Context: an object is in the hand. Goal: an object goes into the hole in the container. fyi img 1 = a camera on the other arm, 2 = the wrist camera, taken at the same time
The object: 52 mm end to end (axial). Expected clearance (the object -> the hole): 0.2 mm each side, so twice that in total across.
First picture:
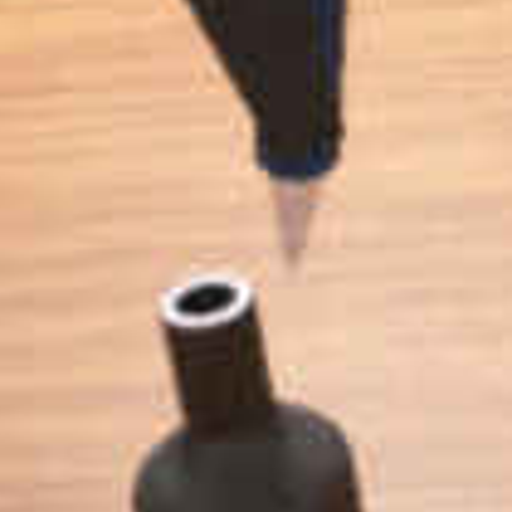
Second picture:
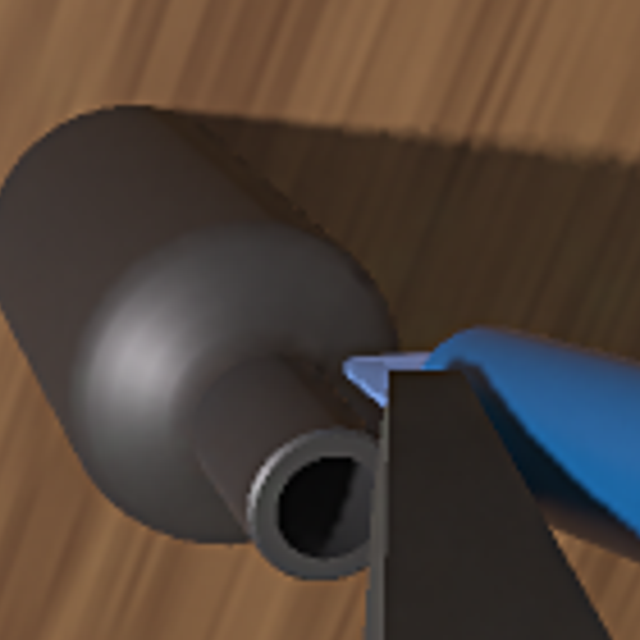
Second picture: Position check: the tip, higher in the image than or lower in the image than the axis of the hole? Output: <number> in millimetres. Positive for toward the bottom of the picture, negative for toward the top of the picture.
-11.5

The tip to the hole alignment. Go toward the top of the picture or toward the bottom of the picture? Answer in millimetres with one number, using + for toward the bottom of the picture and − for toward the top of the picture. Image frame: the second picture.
11.5

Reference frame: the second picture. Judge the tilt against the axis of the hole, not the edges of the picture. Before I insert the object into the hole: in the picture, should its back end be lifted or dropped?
Dropped

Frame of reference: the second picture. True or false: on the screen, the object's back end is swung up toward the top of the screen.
True

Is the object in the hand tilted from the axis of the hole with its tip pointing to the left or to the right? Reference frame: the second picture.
Left
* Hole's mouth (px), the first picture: x=206, y=299
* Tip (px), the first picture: x=293, y=266
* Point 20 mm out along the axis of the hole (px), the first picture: x=177, y=165
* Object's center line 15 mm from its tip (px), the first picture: x=296, y=173
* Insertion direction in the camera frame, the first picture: [0.07, 0.90, 0.44]
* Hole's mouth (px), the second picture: x=330, y=507
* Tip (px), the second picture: x=355, y=368
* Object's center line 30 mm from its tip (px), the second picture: x=590, y=444
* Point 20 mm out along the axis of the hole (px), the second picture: x=418, y=621
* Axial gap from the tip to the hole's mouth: 2.0 mm
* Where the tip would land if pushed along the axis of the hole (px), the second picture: x=347, y=359
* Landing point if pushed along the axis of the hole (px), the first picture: x=295, y=279
